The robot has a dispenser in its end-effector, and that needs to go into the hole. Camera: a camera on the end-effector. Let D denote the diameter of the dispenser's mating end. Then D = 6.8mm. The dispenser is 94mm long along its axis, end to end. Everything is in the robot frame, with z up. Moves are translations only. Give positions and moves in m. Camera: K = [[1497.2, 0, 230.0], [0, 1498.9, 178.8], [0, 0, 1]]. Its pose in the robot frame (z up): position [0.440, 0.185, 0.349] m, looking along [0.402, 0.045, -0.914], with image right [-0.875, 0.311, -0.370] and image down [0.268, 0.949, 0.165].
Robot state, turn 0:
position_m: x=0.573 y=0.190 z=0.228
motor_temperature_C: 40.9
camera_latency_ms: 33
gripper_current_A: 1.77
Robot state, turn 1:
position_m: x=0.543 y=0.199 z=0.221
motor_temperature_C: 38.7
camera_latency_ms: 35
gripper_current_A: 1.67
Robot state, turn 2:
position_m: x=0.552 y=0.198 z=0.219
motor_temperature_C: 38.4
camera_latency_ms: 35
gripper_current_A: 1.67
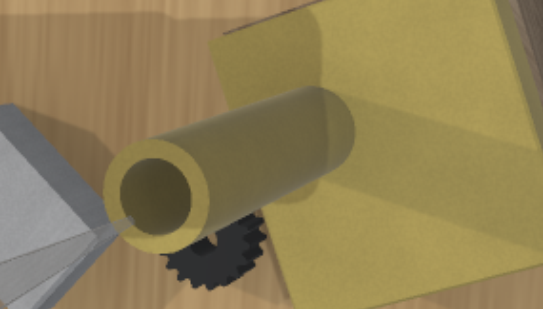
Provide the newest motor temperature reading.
38.4 C
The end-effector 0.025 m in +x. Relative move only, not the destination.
x=0.025 y=0.000 z=0.000
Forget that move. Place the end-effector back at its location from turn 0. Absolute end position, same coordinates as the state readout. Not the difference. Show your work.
Now at x=0.552 y=0.198 z=0.219
Move by x=0.021 y=-0.008 z=0.009
x: 0.552 + 0.021 = 0.573
y: 0.198 - 0.008 = 0.190
z: 0.219 + 0.009 = 0.228
Answer: x=0.573 y=0.190 z=0.228
